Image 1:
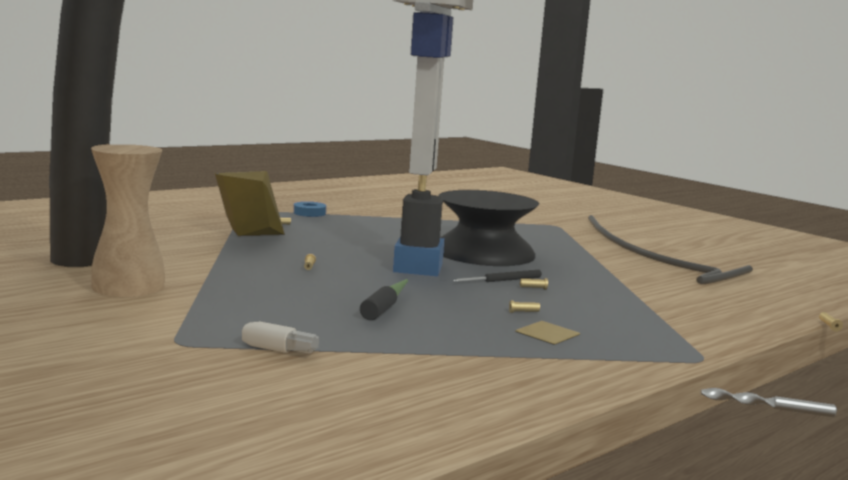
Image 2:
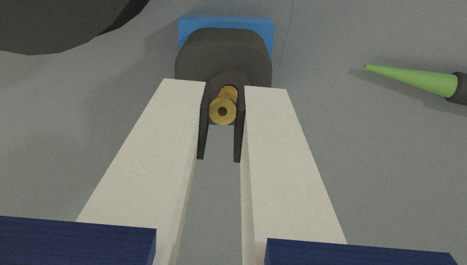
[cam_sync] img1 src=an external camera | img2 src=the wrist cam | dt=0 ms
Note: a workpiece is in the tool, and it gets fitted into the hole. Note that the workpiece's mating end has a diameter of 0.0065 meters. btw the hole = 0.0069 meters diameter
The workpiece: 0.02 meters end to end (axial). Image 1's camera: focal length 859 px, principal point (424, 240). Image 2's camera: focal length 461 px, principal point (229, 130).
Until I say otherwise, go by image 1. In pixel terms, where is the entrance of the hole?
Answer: (421, 190)

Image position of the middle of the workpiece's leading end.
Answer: (421, 190)

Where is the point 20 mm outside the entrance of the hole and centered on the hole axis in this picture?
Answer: (423, 165)

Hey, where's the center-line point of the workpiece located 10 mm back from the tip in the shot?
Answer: (422, 177)

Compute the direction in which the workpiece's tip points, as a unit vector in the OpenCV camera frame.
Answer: [-0.09, 0.98, 0.16]

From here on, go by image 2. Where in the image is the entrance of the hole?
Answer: (228, 94)

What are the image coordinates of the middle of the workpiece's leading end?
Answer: (228, 94)

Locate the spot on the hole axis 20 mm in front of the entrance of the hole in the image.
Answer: (227, 111)

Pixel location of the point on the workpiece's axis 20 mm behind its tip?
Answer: (222, 111)

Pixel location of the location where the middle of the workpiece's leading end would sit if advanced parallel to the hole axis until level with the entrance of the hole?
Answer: (228, 94)

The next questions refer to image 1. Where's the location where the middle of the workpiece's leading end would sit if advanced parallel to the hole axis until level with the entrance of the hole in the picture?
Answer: (421, 190)

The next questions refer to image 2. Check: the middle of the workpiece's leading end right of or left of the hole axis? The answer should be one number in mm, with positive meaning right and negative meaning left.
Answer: -0.1

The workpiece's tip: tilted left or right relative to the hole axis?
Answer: Right

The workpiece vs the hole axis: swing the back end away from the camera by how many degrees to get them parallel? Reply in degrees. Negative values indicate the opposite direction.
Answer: 1
